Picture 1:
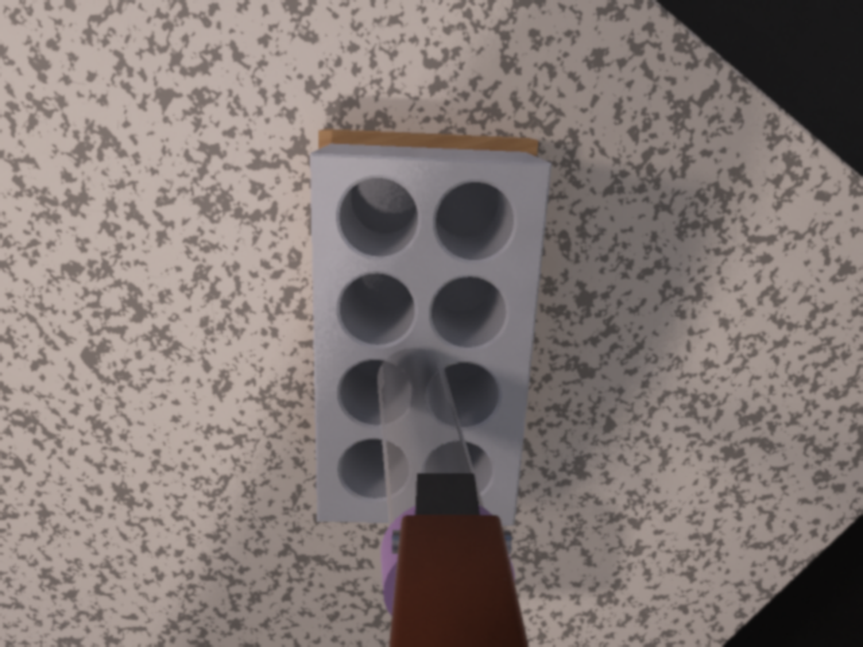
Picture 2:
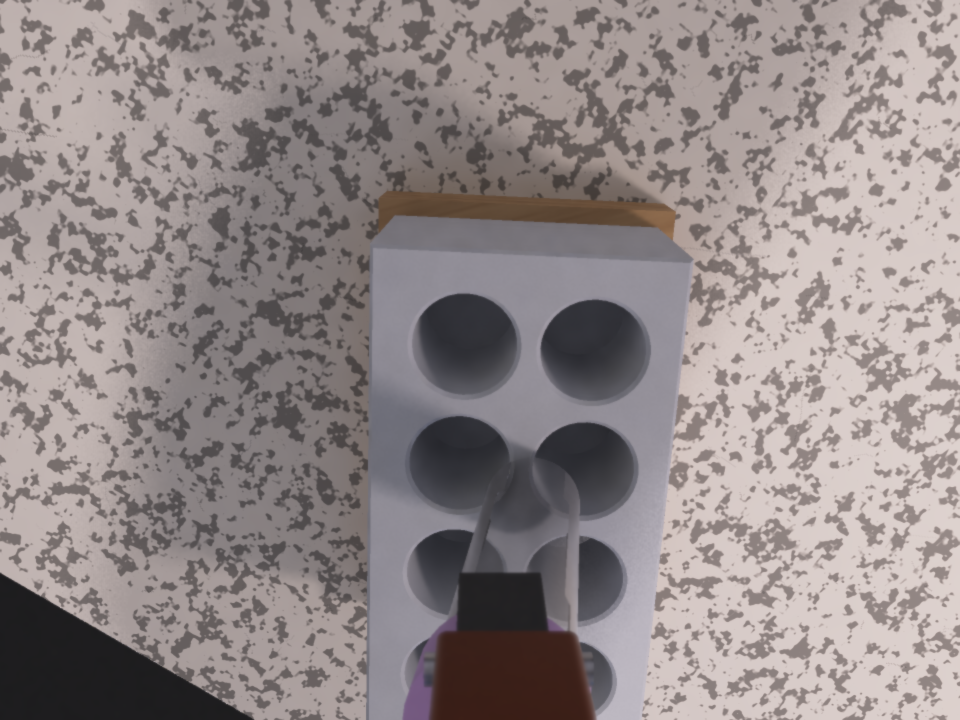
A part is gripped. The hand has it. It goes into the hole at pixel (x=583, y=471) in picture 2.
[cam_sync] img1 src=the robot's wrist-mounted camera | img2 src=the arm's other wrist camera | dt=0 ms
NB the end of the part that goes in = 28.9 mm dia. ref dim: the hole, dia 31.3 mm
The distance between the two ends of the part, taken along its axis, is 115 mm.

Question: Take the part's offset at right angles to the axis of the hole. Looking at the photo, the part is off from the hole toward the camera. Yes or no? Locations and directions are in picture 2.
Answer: No
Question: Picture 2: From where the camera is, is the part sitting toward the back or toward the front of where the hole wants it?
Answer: back
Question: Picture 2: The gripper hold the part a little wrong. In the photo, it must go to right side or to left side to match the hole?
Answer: Right side
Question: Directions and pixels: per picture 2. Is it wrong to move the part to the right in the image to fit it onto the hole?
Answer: No
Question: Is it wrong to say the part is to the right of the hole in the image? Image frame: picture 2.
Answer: Yes
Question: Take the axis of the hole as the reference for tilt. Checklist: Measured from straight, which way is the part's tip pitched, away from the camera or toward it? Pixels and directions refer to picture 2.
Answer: The tip is pitched 5° away from the camera.
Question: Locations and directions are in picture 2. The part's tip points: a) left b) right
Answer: b
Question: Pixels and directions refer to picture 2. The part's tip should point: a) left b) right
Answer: a
